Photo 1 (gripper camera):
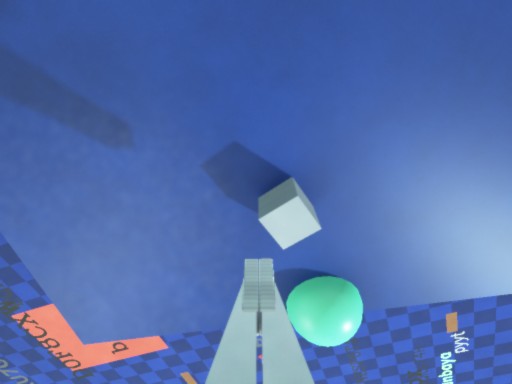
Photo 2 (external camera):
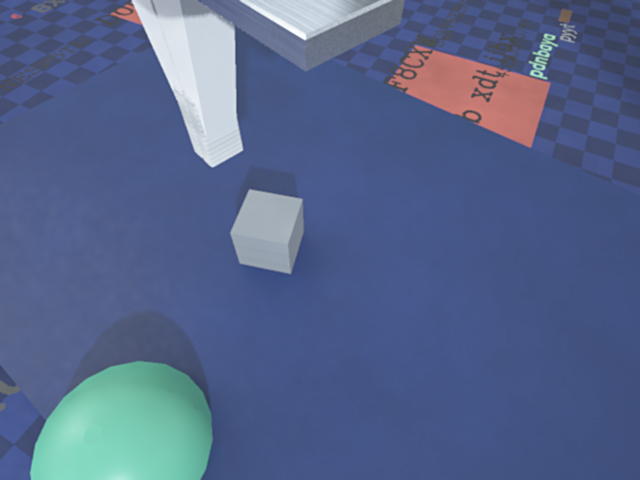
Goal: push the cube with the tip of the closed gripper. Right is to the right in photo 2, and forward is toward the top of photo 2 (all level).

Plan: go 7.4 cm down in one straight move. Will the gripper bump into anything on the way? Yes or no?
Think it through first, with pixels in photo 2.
Path of the gripper's tip: (219, 150) to (246, 250)
Height above the table: 5.6 cm to -1.8 cm
After 3.1 cm, a finger hits the cube at (252, 200).
Answer: Yes
